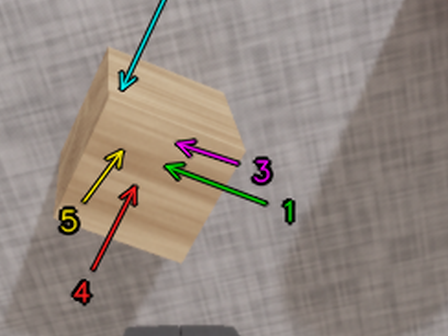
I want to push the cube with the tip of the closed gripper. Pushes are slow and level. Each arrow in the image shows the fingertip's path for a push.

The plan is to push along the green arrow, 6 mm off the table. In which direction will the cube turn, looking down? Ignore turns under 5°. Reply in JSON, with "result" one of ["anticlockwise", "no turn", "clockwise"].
{"result": "clockwise"}
